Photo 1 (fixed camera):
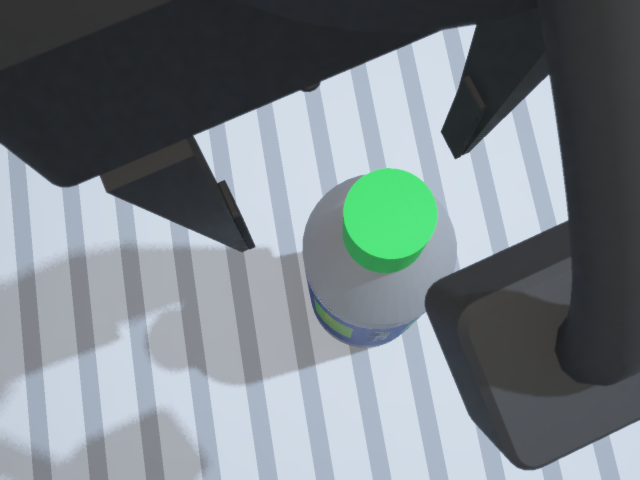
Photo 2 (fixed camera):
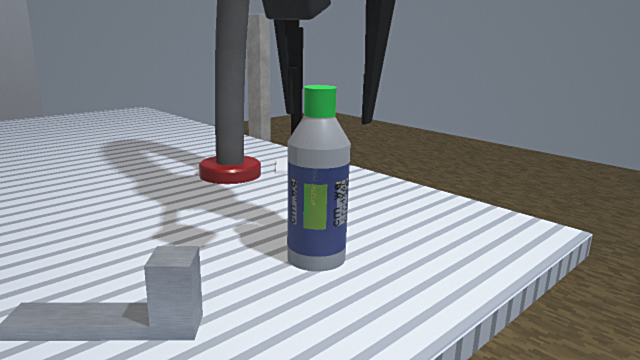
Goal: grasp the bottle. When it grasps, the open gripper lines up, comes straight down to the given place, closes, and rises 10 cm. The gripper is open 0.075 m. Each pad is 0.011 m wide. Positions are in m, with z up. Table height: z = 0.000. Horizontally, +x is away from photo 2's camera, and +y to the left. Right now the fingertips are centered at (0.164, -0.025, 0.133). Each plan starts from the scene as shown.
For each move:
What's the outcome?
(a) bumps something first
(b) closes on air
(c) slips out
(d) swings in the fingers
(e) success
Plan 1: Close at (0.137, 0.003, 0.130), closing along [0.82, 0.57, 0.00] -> c
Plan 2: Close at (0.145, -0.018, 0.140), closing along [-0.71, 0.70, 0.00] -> e
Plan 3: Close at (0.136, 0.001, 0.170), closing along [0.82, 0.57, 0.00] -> b
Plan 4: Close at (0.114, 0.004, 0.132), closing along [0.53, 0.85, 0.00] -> b
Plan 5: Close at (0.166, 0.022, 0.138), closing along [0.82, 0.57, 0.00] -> a
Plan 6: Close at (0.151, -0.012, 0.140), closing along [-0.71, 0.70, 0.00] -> e
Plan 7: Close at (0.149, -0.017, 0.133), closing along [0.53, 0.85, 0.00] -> e
